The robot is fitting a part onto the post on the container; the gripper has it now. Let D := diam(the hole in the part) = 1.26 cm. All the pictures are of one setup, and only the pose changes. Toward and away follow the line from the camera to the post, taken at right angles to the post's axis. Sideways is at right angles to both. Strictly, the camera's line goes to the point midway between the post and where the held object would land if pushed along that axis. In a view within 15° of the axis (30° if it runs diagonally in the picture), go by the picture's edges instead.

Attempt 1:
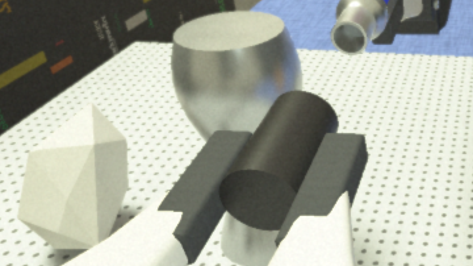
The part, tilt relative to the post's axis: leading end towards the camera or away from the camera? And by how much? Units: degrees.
0°

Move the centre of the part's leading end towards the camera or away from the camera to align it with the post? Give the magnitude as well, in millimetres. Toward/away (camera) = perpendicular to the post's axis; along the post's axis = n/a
0.0 mm

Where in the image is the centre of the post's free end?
(349, 38)

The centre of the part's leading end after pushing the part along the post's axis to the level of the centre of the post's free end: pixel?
(349, 38)

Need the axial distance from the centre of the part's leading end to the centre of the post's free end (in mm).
42.0

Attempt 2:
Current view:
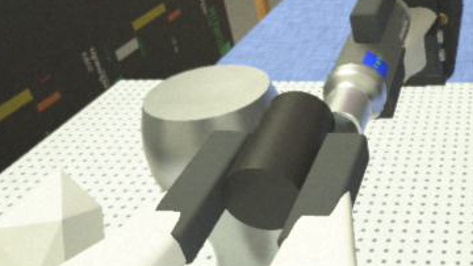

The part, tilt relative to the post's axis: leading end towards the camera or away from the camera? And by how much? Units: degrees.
1° away

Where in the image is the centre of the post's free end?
(339, 131)

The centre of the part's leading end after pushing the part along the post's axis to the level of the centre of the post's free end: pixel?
(301, 117)

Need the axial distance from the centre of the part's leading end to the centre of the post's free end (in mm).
0.5

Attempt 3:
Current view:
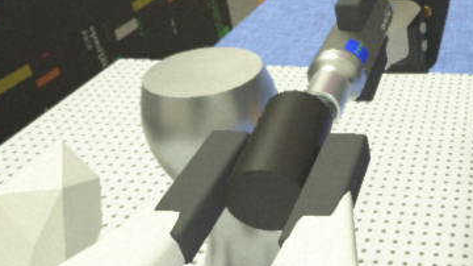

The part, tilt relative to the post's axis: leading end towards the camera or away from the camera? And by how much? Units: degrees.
3° away

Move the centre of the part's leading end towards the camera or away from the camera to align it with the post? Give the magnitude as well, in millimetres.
7.1 mm away

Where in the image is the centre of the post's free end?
(320, 109)

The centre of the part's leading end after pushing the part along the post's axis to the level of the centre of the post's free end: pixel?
(317, 84)

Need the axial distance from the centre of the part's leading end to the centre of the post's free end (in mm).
15.4

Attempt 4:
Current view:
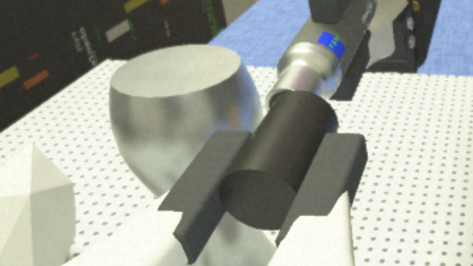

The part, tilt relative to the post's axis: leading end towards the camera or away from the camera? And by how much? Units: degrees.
0°

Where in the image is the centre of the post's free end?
(288, 108)

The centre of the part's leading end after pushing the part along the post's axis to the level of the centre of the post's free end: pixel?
(309, 111)

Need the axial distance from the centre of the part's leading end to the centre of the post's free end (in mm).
3.0

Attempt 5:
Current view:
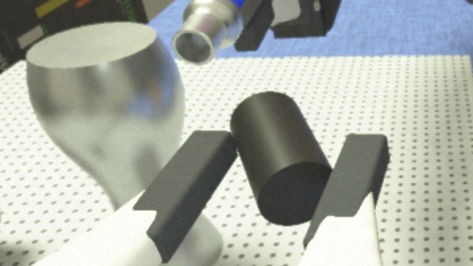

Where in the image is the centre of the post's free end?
(193, 48)

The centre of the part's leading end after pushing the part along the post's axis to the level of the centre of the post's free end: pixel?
(294, 54)

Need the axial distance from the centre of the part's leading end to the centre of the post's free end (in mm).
32.3

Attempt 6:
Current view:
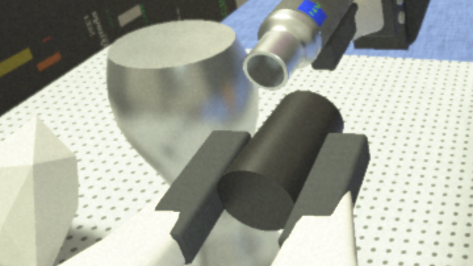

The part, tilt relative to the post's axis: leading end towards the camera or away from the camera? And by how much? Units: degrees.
2° towards

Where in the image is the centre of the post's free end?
(265, 71)

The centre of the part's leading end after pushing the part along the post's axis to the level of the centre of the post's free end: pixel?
(324, 95)

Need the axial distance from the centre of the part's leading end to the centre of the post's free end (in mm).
9.9

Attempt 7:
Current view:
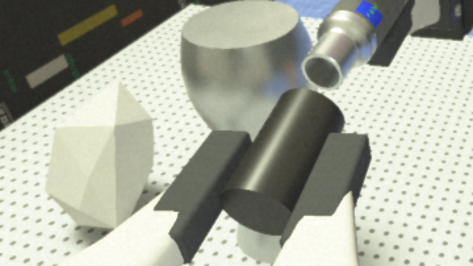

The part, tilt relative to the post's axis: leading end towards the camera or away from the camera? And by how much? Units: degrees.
6° towards

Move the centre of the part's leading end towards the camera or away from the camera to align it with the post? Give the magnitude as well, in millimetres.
2.9 mm away

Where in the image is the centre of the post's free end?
(322, 72)

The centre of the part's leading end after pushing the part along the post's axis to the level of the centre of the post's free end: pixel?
(339, 74)

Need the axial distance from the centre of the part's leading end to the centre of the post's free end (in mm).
15.9
